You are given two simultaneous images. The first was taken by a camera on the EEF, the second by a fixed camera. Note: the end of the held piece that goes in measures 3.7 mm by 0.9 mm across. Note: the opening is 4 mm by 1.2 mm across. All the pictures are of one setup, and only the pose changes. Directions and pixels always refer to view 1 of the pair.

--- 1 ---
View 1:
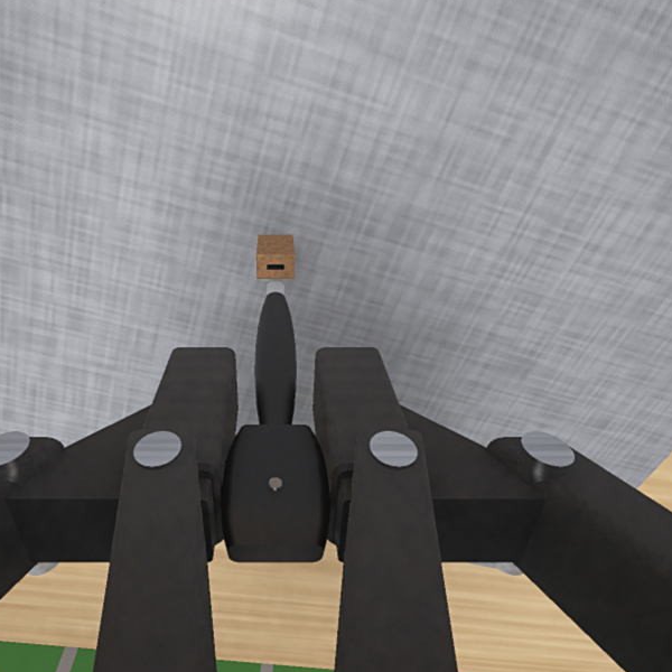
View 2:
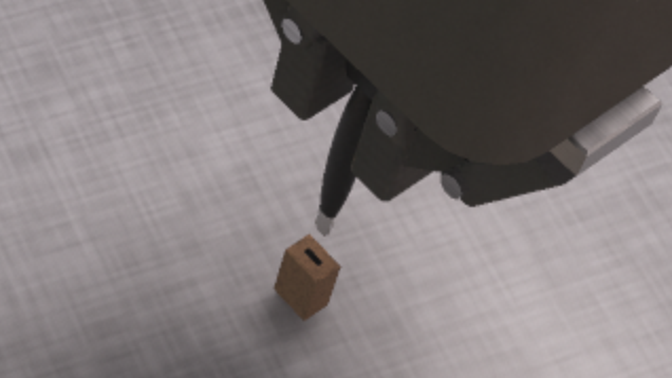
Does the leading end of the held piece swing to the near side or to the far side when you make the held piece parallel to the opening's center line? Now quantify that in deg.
0°

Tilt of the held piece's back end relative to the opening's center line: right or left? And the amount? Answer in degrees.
0°

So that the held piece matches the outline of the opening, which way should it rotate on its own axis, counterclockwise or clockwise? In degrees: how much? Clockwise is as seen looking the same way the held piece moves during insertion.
0°

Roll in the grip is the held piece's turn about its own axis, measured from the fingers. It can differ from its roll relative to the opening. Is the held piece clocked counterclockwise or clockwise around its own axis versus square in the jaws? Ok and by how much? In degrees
0°

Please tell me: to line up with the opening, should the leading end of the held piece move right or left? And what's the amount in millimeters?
0 mm

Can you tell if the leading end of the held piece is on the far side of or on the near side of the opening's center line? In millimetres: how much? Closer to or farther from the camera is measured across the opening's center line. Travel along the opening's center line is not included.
0 mm
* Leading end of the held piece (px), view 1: (275, 282)
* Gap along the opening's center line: 9 mm

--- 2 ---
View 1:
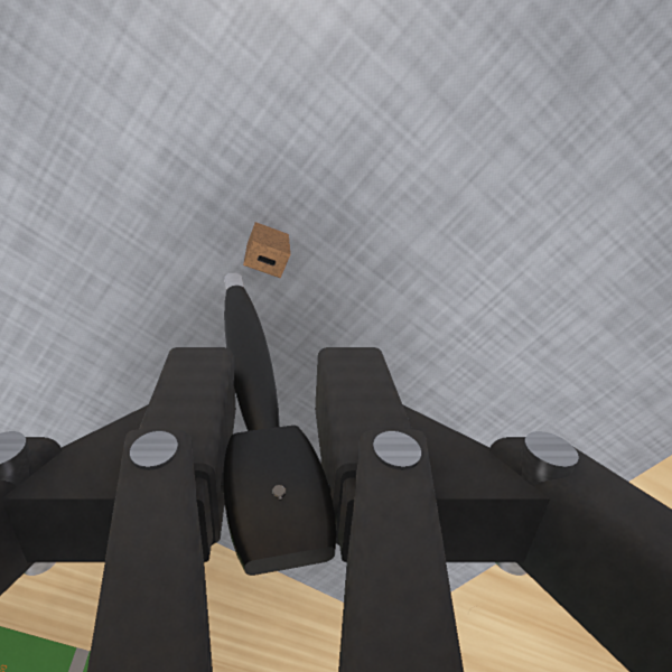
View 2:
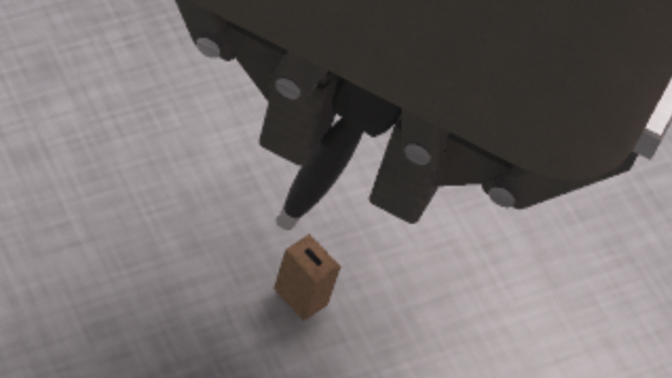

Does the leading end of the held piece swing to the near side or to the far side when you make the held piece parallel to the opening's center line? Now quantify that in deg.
2° to the far side

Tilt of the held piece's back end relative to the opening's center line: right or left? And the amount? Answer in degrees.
11° right

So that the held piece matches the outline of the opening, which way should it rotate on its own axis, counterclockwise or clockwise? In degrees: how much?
21° clockwise

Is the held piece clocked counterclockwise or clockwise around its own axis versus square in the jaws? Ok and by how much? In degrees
0°

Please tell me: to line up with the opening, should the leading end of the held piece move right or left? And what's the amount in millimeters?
7 mm right

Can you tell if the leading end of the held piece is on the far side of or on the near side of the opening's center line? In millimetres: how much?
2 mm to the far side
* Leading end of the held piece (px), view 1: (232, 274)
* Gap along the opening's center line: 5 mm
